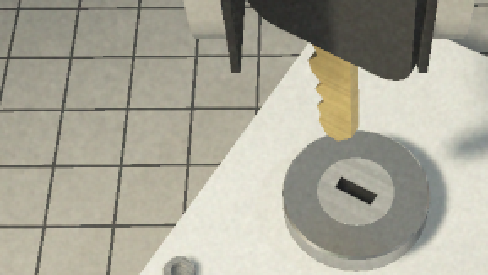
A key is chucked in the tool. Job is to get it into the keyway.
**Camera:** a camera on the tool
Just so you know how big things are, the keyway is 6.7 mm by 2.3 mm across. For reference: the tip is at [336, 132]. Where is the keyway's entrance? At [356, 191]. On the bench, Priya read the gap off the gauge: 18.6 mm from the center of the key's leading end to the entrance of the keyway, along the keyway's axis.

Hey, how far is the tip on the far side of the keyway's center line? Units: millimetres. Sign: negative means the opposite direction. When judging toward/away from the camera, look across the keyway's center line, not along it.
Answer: -0.5

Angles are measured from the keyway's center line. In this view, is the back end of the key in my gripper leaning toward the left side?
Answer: Yes

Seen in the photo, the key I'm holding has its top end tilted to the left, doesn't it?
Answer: Yes

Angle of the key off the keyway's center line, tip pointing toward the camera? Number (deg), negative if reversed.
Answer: -2.4

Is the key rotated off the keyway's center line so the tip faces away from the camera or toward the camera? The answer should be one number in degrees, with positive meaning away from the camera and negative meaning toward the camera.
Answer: +2.4

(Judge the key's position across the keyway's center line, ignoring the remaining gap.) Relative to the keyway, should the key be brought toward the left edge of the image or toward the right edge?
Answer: It should be brought toward the right edge.

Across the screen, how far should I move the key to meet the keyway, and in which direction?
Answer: 3.3 mm to the right
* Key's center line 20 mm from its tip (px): [332, 56]
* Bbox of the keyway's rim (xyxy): [334, 176, 377, 205]
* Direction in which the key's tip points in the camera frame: [0.03, 0.49, 0.87]
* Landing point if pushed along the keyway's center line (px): [335, 193]
